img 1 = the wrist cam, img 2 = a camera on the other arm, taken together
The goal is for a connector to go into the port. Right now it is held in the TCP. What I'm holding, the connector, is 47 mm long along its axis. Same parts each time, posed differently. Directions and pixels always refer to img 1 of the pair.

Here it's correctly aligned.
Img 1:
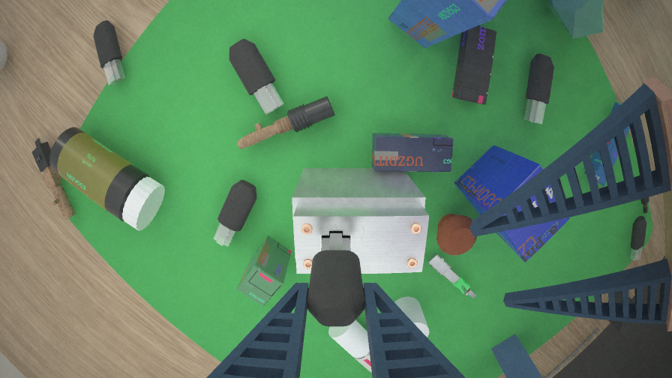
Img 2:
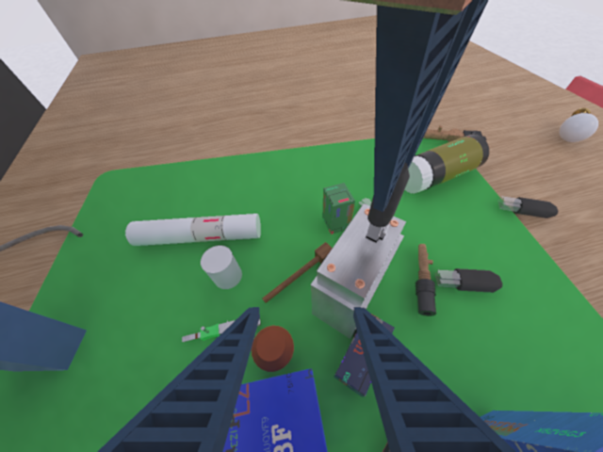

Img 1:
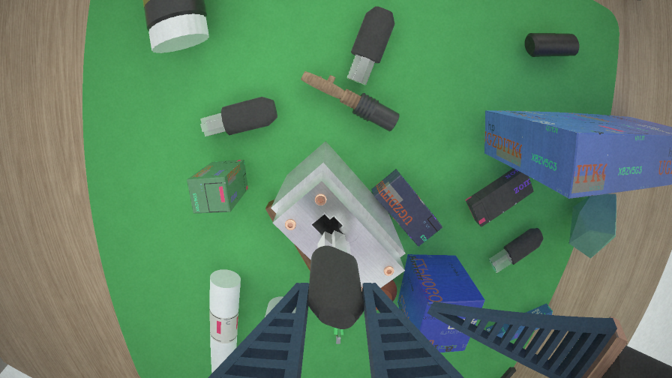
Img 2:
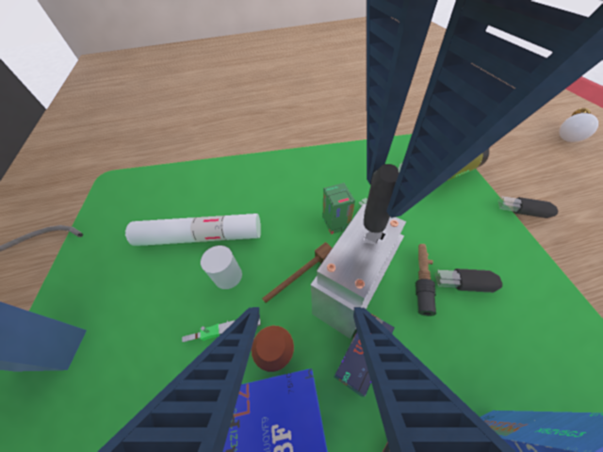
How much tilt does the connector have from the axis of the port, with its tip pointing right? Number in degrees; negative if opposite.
-1
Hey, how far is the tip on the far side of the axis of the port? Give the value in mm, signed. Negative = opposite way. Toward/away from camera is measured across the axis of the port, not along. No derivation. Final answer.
+4.8
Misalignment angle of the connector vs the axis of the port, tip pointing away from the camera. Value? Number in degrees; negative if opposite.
-1
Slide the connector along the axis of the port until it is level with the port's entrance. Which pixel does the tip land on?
x=333, y=239
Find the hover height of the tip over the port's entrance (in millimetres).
2.9

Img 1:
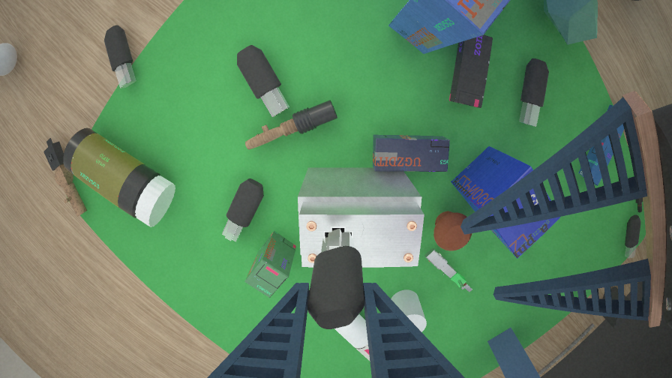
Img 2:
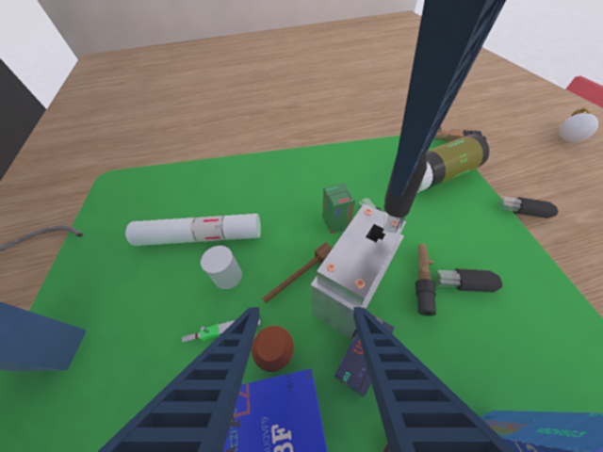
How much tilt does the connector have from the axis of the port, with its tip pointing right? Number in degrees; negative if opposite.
+1
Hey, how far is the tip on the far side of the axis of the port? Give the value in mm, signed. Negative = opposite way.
-6.0
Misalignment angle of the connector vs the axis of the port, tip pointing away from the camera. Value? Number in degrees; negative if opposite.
-2
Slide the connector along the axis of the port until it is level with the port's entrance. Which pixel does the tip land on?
x=338, y=227
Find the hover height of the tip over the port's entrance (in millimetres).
13.0

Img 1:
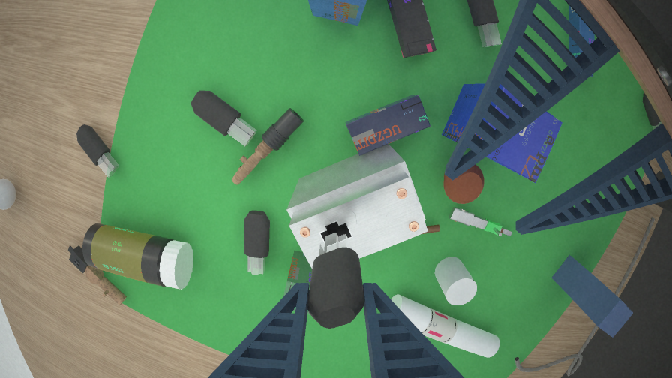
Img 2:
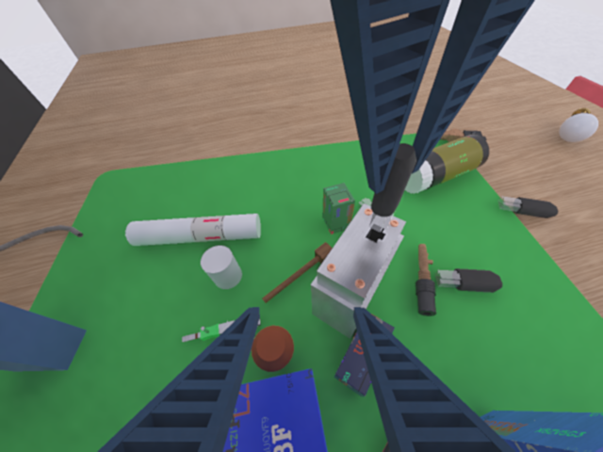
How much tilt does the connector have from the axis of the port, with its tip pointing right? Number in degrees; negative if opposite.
0
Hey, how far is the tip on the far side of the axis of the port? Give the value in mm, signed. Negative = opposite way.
-0.1
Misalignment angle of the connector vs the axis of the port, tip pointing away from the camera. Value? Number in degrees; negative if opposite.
0
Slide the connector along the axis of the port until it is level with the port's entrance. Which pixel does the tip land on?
x=335, y=234
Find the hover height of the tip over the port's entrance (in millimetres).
10.0

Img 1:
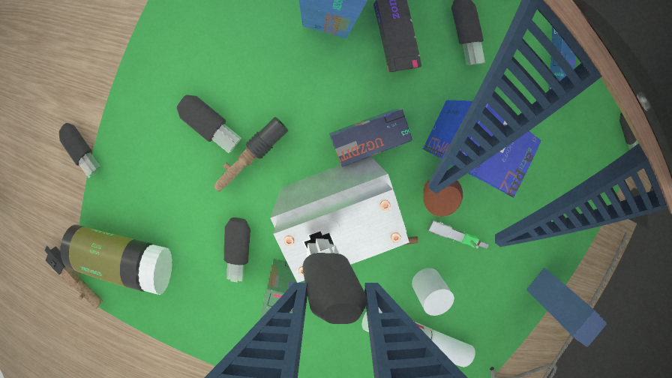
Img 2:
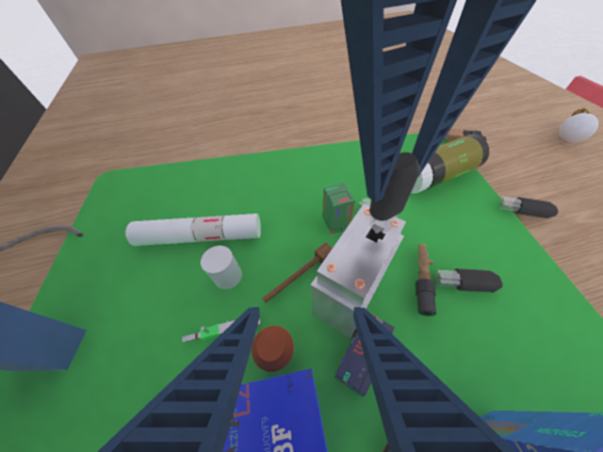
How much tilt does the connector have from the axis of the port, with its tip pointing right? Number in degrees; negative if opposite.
-7
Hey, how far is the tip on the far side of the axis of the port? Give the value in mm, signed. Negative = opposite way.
-2.1
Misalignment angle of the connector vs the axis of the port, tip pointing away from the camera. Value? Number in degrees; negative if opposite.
+3
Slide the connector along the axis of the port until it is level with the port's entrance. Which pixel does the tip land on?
x=320, y=239
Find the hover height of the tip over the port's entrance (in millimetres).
11.0

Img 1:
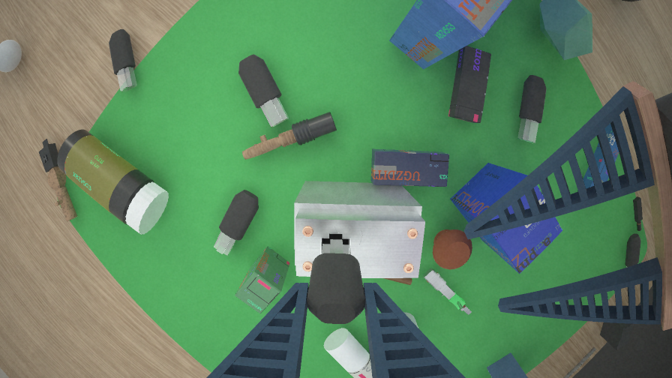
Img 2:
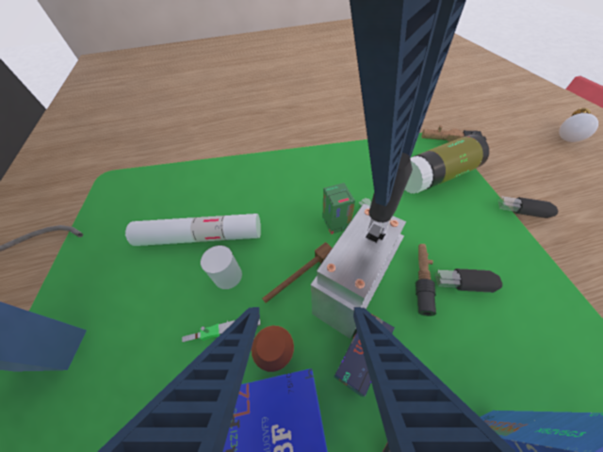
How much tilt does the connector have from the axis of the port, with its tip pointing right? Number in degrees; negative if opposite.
0
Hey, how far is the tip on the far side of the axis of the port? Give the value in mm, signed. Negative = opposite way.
0.0
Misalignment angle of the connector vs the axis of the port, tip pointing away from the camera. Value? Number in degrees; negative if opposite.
0
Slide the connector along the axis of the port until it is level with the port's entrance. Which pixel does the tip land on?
x=335, y=246
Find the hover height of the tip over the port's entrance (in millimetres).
5.6
